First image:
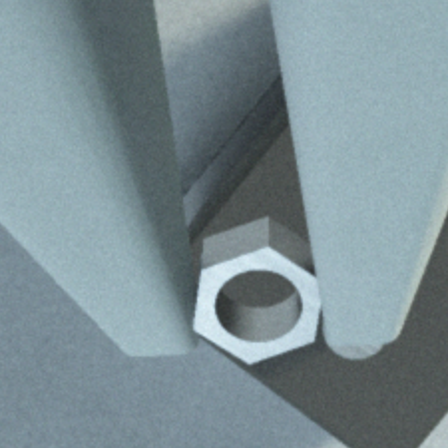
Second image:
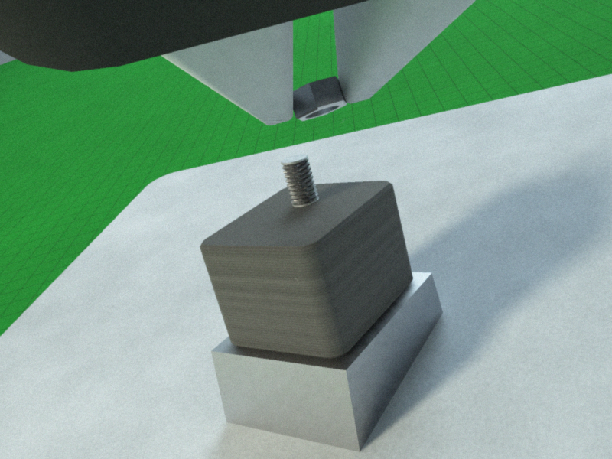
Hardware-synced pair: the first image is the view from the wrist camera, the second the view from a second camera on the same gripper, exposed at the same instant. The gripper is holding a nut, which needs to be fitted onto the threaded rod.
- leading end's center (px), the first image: (259, 272)
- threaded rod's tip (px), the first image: (355, 328)
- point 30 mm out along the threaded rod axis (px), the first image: (341, 441)
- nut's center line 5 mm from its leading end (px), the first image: (258, 305)
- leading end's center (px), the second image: (322, 111)
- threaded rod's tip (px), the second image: (293, 158)
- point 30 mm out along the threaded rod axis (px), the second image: (254, 10)
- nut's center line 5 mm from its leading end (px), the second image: (313, 87)
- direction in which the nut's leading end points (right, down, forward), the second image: [0.32, 0.95, 0.02]
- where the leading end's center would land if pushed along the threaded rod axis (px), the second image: (333, 156)
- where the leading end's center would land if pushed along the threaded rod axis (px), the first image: (268, 247)
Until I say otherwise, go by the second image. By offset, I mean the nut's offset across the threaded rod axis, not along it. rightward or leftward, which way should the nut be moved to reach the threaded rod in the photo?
leftward
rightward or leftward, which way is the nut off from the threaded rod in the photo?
rightward
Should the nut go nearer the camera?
No
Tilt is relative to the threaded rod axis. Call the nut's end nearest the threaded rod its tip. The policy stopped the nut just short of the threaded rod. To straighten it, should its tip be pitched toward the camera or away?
Its tip should be pitched away from the camera.
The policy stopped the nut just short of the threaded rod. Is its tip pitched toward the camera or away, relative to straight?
Its tip is pitched toward the camera.
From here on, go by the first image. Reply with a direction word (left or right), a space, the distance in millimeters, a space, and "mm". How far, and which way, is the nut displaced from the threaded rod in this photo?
left 7 mm
